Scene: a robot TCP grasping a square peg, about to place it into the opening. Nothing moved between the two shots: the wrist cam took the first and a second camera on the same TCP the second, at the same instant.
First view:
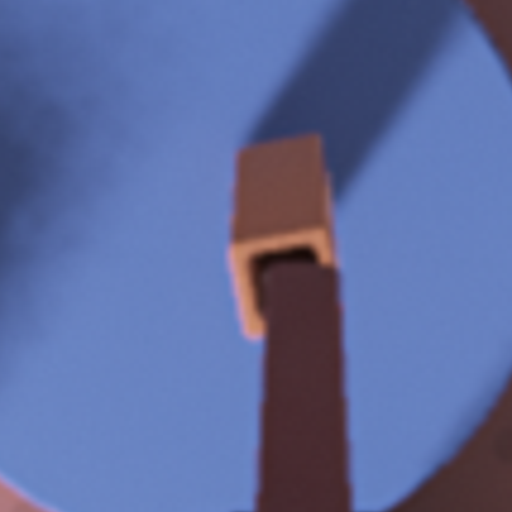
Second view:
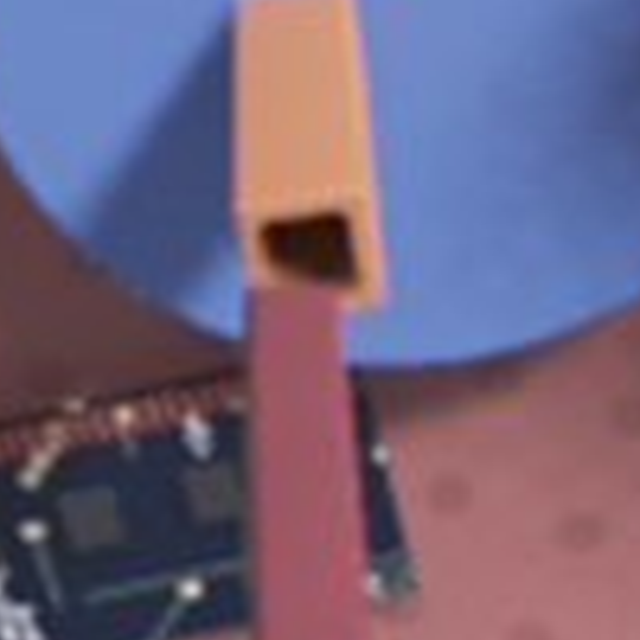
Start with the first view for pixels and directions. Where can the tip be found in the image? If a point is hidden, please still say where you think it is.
(303, 299)
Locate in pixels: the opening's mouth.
(286, 282)
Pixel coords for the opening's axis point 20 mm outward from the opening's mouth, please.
(288, 336)
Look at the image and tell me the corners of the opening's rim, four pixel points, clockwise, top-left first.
(243, 253), (316, 240), (329, 311), (257, 324)
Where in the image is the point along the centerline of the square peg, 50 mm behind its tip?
(304, 482)
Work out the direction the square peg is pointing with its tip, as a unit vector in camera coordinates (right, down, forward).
[0.00, -0.43, 0.90]
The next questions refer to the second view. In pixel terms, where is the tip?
(290, 328)
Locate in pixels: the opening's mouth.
(308, 257)
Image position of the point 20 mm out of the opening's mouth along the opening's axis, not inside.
(313, 372)
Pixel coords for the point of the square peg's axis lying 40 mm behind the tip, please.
(305, 584)
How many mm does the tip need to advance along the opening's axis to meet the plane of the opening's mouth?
11 mm
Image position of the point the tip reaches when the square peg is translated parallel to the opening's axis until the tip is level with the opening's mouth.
(288, 269)
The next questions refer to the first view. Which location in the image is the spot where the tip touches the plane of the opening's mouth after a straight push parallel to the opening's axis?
(302, 272)
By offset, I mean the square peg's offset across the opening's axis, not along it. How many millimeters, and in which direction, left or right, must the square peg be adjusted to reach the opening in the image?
2 mm, left
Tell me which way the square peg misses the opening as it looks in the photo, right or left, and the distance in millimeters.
Right, 2 millimeters
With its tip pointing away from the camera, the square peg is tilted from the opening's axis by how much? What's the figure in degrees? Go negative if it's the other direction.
-2
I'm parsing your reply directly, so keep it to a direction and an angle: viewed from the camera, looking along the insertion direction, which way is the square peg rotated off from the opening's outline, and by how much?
clockwise 10°
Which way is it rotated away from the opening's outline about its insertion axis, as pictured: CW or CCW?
CW
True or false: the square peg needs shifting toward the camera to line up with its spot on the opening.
False
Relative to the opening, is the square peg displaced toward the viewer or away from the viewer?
Toward the viewer
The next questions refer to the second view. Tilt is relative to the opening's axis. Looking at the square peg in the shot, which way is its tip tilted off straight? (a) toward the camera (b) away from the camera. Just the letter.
b
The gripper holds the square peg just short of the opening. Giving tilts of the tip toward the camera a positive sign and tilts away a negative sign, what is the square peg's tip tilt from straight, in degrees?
-2°
